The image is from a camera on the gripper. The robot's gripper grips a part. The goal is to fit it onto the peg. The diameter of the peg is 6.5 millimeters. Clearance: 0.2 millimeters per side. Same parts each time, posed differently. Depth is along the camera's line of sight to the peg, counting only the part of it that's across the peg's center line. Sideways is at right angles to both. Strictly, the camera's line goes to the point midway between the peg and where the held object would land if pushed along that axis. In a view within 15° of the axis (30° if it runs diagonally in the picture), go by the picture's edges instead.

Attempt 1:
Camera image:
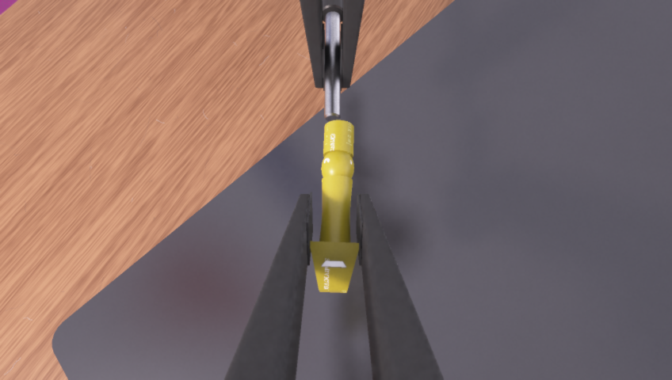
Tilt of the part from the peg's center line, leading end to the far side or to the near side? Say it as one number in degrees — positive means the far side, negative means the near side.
-2.4

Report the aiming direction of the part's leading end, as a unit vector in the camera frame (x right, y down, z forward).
[0.04, -0.95, 0.31]

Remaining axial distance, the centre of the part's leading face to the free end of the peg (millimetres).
4.5 mm

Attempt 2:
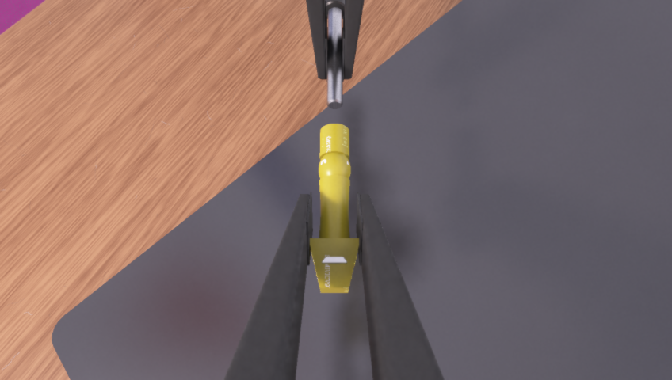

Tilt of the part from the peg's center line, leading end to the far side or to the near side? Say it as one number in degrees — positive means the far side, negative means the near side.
0.0

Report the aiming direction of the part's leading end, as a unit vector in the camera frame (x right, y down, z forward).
[0.00, -0.91, 0.40]

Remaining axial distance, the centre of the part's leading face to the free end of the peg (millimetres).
12.0 mm

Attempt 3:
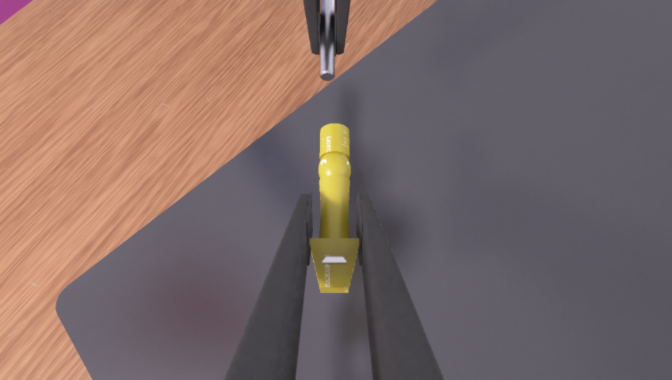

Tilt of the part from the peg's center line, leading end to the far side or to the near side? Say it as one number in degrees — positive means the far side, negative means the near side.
0.0

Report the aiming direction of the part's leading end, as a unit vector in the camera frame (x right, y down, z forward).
[0.00, -0.91, 0.40]

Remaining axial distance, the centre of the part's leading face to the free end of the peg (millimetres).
27.4 mm

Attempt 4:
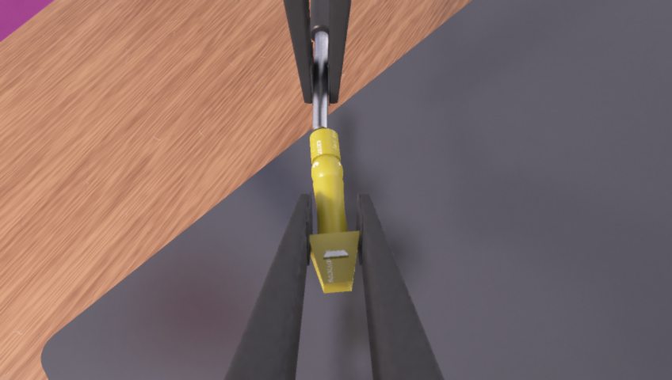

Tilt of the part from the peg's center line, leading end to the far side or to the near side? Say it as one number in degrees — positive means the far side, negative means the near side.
+7.2

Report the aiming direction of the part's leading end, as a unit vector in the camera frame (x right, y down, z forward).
[-0.09, -0.86, 0.51]

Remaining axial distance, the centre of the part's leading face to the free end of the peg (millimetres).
2.9 mm

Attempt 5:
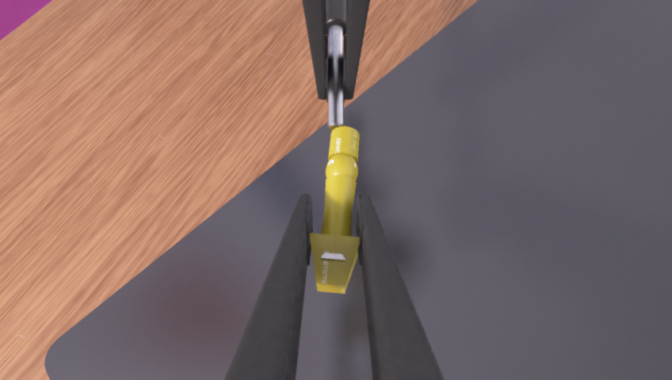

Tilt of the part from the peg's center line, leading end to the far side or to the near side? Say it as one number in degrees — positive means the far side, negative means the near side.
+4.1

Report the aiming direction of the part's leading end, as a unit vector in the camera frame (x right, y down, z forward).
[0.09, -0.88, 0.46]

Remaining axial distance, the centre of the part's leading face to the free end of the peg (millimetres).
0.7 mm

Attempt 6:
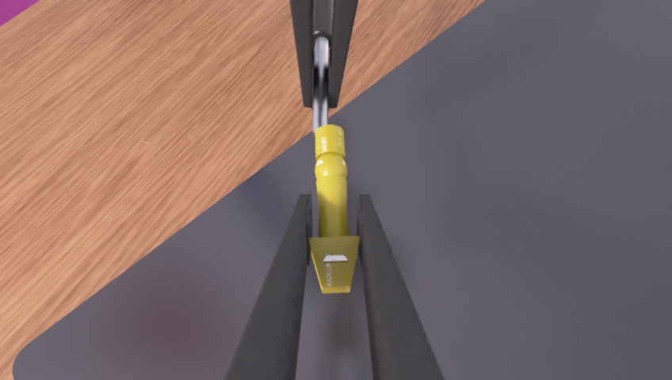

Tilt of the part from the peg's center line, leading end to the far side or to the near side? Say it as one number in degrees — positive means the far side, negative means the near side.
-0.2

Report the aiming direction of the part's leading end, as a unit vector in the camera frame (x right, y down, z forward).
[-0.04, -0.90, 0.43]

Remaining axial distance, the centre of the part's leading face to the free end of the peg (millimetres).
1.0 mm

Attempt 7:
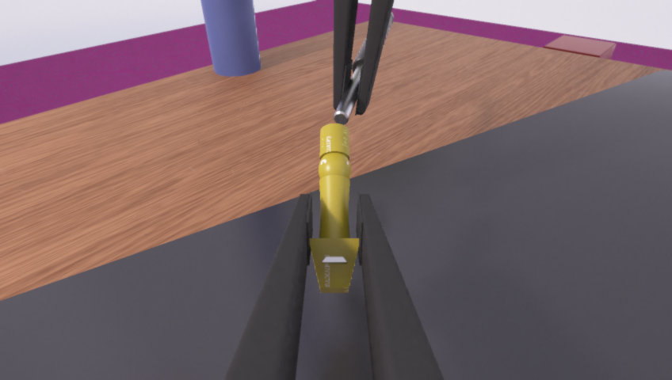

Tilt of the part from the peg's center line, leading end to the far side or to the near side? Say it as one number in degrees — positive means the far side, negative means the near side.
-21.1

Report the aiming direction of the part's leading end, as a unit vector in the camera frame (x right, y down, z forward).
[0.00, -0.91, 0.40]

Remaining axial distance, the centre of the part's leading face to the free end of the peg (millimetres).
11.2 mm

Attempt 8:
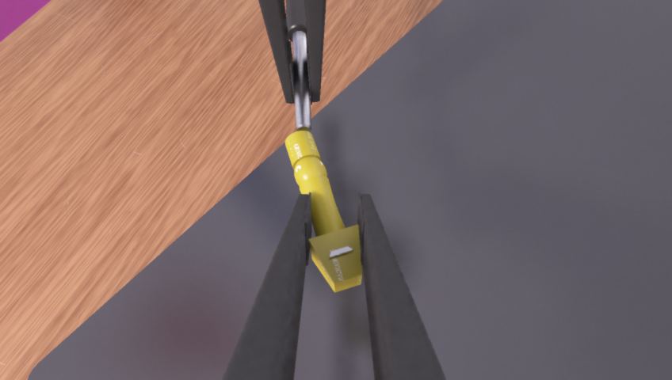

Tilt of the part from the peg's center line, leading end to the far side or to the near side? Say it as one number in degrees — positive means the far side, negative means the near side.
+5.8

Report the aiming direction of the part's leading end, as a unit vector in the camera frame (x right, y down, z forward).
[-0.31, -0.82, 0.48]

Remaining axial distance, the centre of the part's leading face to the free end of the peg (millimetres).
3.4 mm
